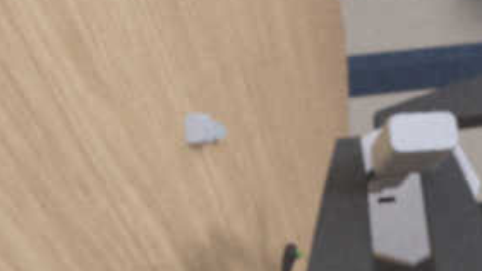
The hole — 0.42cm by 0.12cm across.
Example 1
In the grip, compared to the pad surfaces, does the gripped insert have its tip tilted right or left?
Left
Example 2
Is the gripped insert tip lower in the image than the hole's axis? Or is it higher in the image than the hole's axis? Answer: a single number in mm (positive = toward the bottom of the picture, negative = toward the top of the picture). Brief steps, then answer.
Tip at [372, 192], hole at [386, 200]
Gap along the axis ≈ 20.5 mm
Pushed straight in, it lands at [376, 205]
Its miss has a component of 5.2 px toward the bottom of the picture
Scale that way ≈ 4.02 px/mm
Offset = 5.2 / 4.02 = 1.3 mm
Answer: 1.3
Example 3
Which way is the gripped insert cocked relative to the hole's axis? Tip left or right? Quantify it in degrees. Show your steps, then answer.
Tip at [372, 192]
30 mm back along its center line: [399, 160]
If it were straight, that would be at [364, 165]
The difference has a component of 34.9 px right
At about 5.72 px/mm, that's 34.9 / 5.72 = 6.1 mm
Its tail end leans asin(6.1 / 30) = 12° that way, so its tip points left
Answer: 12° left
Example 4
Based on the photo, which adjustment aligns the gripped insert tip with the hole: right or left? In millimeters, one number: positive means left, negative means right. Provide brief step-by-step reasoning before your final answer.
Tip at [372, 192], hole at [386, 200]
Gap along the axis ≈ 20.5 mm
Pushed straight in, it lands at [376, 205]
Its miss has a component of 9.8 px left
Scale that way ≈ 4.07 px/mm
Offset = 9.8 / 4.07 = 2.4 mm
Answer: -2.4
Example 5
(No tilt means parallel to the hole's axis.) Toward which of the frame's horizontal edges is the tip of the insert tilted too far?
Toward the bottom edge
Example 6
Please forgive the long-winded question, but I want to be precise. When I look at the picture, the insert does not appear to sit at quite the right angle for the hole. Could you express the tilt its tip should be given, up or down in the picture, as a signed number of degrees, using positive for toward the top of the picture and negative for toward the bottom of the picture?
+2°
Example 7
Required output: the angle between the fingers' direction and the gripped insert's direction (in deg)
64
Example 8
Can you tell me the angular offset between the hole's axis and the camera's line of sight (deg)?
8
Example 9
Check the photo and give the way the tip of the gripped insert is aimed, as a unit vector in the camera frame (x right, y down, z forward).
[-0.17, 0.30, 0.94]
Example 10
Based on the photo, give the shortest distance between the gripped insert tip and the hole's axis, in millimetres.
2.7
